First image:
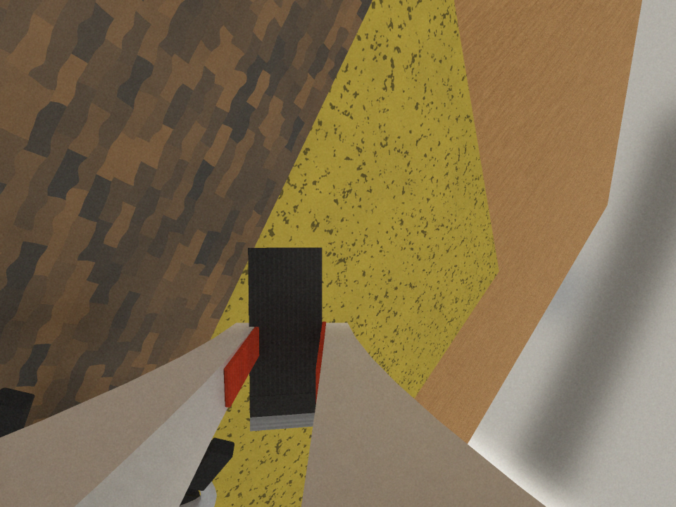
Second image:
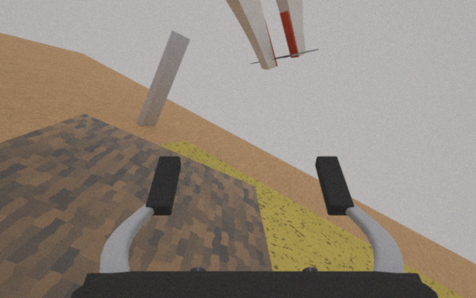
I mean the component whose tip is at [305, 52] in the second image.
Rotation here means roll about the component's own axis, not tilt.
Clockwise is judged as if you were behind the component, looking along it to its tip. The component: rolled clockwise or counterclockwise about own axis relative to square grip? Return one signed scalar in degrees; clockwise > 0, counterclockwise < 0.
-7.9

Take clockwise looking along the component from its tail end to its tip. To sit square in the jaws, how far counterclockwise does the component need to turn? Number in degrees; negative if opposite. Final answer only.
-7.9

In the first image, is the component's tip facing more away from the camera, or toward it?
away

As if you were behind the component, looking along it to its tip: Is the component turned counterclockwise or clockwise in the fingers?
counterclockwise

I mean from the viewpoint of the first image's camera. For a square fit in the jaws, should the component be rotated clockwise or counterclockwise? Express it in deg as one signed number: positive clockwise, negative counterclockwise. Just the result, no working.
+7.9
